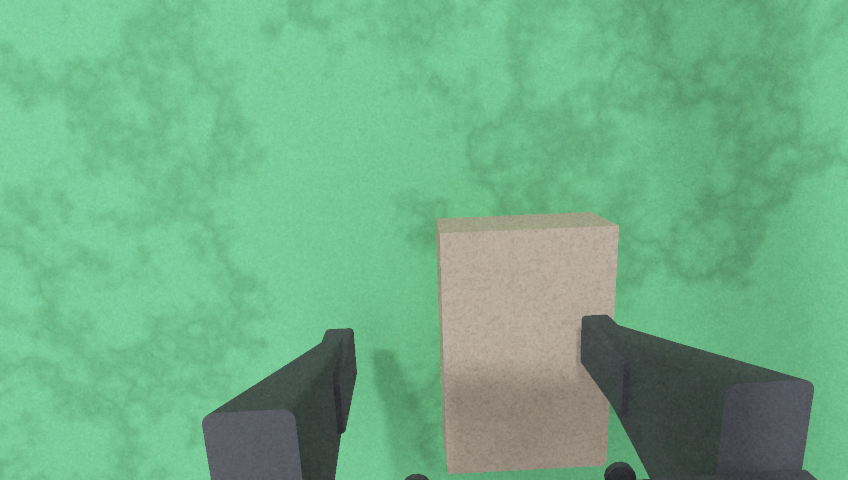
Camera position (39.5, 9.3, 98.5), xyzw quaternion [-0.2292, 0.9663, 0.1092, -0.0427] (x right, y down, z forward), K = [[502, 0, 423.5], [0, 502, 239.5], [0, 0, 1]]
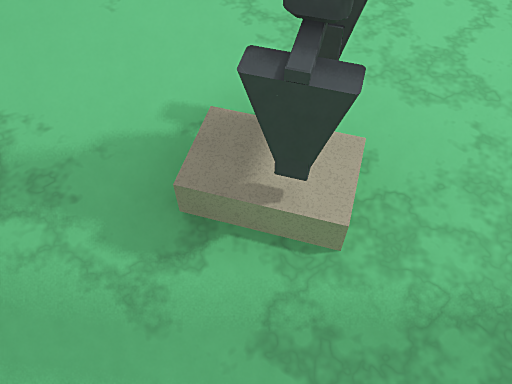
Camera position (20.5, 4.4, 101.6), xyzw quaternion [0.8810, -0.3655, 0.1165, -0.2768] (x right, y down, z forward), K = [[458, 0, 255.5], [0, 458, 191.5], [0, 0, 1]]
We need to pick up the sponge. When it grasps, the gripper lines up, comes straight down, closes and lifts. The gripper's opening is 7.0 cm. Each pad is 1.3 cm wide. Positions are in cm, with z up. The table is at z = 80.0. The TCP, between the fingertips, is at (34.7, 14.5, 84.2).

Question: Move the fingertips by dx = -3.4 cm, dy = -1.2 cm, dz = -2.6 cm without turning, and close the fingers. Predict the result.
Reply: A finger hits the sponge on the way in.

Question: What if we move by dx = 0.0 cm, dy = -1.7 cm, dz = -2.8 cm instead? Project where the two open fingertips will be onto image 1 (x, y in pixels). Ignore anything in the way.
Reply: (383, 277) and (578, 267)

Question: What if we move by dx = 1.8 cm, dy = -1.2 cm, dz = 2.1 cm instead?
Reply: (304, 319) and (572, 305)
